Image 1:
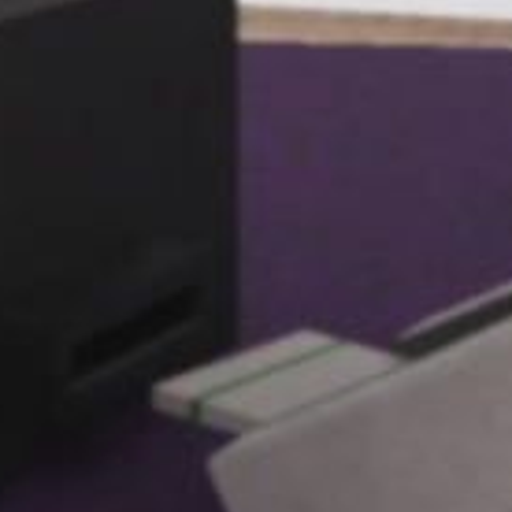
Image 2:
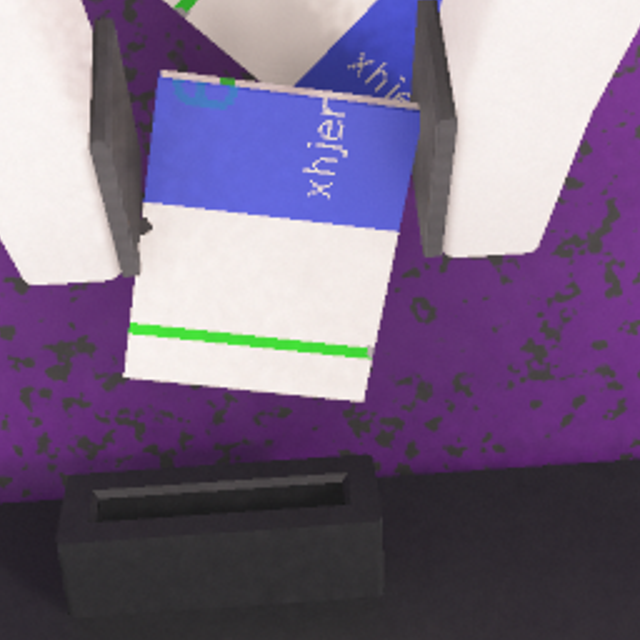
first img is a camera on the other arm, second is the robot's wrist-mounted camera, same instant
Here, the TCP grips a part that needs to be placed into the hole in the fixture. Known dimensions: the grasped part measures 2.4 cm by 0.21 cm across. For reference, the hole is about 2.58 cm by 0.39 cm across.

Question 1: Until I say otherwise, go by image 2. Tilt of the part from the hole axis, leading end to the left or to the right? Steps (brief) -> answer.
Leading end at (244, 385)
30 mm back along its center line: (288, 110)
If it were straight, that would be at (221, 108)
The difference has a component of 66.8 px to the right
At about 11.06 px/mm, that's 66.8 / 11.06 = 6.0 mm
Its tail end leans asin(6.0 / 30) = 12° that way, so its leading end points to the left
=> left
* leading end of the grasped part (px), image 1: (230, 367)
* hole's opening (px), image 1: (140, 333)
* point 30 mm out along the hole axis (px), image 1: (384, 379)
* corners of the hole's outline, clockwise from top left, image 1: (75, 349), (200, 285), (200, 318), (75, 385)
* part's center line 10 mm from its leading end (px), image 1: (302, 388)
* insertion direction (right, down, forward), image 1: [-0.87, -0.03, 0.49]
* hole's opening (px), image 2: (220, 497)
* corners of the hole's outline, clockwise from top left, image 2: (98, 493), (341, 477), (344, 500), (94, 518)
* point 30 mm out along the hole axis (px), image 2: (195, 244)
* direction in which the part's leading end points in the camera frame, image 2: [-0.15, 0.89, 0.42]
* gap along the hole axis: 13.5 mm
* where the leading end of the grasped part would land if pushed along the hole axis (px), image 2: (253, 491)
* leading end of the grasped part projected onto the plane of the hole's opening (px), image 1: (123, 346)
